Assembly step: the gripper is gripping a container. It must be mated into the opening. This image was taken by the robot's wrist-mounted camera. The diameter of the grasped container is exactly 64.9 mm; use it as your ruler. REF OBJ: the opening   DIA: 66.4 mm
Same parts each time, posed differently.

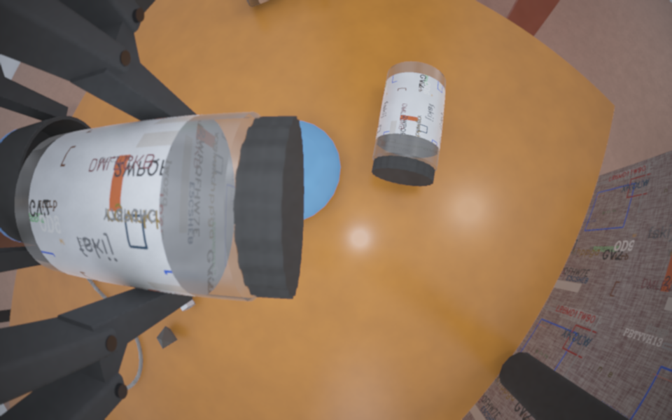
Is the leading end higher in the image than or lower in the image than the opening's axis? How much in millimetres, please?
10.4 mm lower
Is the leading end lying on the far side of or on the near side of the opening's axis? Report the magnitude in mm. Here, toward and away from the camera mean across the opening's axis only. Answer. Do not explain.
11.1 mm to the near side
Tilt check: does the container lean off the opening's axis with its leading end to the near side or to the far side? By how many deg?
0.0°
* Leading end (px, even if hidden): [64, 203]
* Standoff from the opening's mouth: 10.3 mm

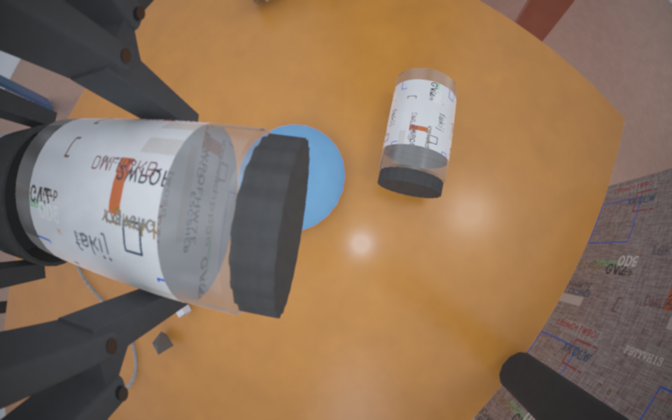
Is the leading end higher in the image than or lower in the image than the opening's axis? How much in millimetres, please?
4.1 mm higher
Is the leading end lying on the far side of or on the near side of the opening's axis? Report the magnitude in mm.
0.6 mm to the far side
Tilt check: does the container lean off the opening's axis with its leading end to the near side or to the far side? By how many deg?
0.4° to the far side
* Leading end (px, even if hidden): [66, 186]
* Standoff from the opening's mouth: 7.4 mm
